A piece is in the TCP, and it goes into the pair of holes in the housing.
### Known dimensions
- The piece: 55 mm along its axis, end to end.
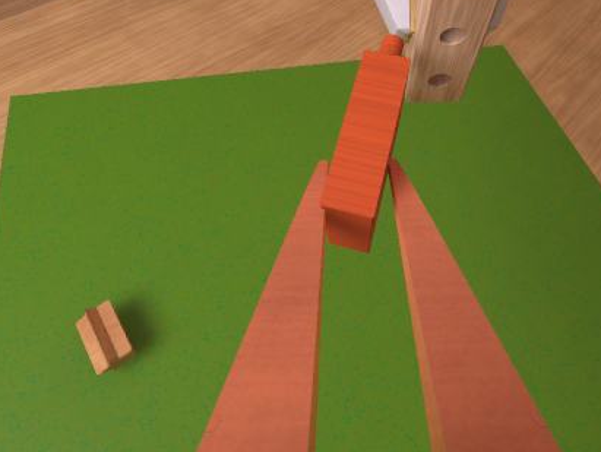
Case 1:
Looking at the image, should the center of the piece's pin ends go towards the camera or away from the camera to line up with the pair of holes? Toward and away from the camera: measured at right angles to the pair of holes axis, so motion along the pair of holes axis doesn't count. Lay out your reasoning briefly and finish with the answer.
Tip at (391, 63), pair of holes at (445, 60)
Gap along the axis ≈ 1.1 mm
Pushed straight in, it lands at (390, 60)
Its miss has a component of 6.7 px towards the camera
Scale that way ≈ 1.83 px/mm
Offset = 6.7 / 1.83 = 3.7 mm
Answer: away
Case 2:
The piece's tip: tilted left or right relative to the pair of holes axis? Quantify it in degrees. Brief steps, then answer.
Tip at (391, 63)
50 mm back along its center line: (352, 214)
If it were straight, that would be at (402, 218)
The difference has a component of 49.4 px left
At about 3.73 px/mm, that's 49.4 / 3.73 = 13.2 mm
Its tail end leans asin(13.2 / 50) = 15° that way, so its tip points right
Answer: right, 15°
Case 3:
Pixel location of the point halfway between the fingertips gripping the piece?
(357, 164)
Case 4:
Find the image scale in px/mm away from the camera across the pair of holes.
1.8
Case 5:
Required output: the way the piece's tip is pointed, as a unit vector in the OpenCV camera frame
[0.25, -0.87, 0.42]
